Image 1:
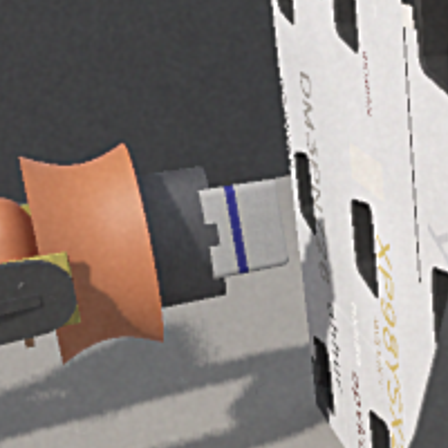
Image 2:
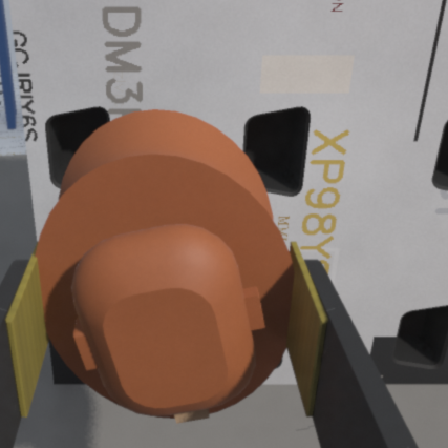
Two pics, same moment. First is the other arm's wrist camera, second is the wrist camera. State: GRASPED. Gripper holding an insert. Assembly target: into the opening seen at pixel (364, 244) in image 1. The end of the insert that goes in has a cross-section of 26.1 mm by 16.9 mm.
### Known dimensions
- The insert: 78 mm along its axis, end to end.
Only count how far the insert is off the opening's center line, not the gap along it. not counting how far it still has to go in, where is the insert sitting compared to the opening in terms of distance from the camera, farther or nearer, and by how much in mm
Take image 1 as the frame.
farther, 31 mm
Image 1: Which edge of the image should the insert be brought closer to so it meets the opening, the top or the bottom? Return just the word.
bottom
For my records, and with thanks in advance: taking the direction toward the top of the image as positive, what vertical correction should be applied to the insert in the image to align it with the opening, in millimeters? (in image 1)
-12 mm
